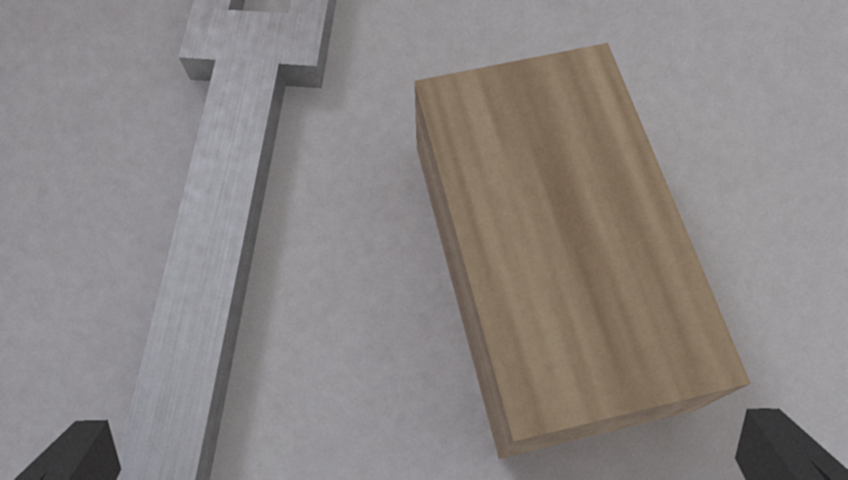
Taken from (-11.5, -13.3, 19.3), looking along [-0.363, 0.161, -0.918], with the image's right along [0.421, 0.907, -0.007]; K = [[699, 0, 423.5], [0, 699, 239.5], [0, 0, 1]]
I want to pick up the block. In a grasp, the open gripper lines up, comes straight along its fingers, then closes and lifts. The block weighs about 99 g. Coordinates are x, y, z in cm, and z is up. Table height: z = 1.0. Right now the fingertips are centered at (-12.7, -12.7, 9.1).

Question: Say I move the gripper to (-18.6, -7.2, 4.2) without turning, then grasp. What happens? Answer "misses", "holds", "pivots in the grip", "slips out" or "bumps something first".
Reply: holds

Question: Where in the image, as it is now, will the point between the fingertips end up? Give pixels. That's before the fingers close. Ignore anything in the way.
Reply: (529, 149)

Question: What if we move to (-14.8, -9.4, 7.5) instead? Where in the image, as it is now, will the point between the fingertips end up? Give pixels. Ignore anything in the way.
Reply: (542, 264)

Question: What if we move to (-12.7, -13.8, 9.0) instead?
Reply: (359, 475)

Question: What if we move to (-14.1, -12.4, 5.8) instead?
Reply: (412, 390)

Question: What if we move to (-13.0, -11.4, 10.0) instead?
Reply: (508, 368)

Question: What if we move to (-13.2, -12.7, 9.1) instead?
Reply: (416, 407)

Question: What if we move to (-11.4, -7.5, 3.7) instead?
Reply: (667, 424)
